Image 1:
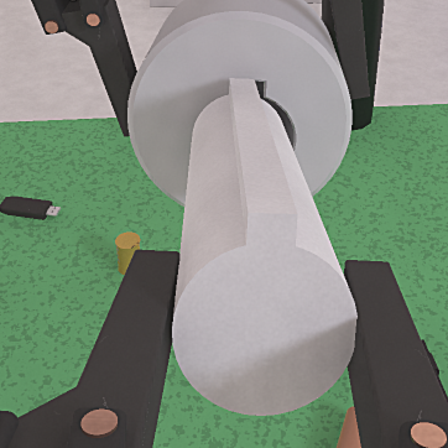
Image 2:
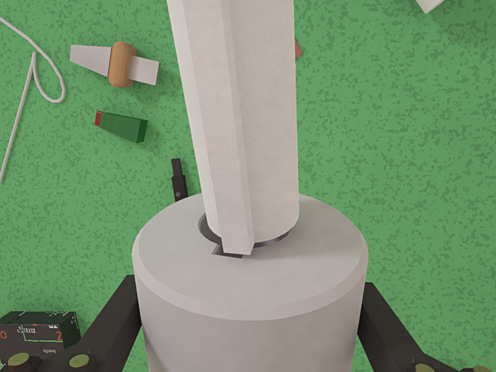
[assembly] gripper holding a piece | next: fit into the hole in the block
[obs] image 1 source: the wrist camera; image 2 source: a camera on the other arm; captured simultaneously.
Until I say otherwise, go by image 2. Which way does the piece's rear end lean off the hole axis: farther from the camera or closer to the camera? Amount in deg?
7.2 degrees closer
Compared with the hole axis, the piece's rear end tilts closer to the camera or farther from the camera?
Closer
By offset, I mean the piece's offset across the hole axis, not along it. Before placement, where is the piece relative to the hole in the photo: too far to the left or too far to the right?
It's too far to the right.
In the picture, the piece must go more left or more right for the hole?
More left
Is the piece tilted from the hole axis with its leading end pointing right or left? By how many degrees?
5.3 degrees right
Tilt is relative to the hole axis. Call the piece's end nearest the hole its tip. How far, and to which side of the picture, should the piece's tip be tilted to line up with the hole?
5.3° to the left
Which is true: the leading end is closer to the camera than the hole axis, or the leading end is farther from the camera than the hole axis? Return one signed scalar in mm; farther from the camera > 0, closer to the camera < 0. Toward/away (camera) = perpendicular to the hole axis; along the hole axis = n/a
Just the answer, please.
-2.6
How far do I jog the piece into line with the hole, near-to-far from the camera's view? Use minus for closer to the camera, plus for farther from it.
+2.6 mm
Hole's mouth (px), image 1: (248, 139)
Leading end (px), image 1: (238, 139)
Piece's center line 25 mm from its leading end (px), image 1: (241, 159)
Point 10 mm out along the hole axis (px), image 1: (247, 150)
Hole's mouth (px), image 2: (245, 222)
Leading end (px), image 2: (252, 213)
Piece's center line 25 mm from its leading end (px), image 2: (245, 146)
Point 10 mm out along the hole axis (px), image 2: (245, 196)
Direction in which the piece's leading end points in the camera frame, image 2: [0.09, 0.85, 0.51]
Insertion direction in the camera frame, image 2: [0.00, 0.91, 0.41]
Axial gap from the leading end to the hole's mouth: 5.0 mm
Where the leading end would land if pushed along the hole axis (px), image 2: (252, 225)
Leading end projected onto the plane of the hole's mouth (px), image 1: (239, 133)
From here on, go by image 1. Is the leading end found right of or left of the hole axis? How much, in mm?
3.2 mm left
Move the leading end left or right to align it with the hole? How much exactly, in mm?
3.2 mm right
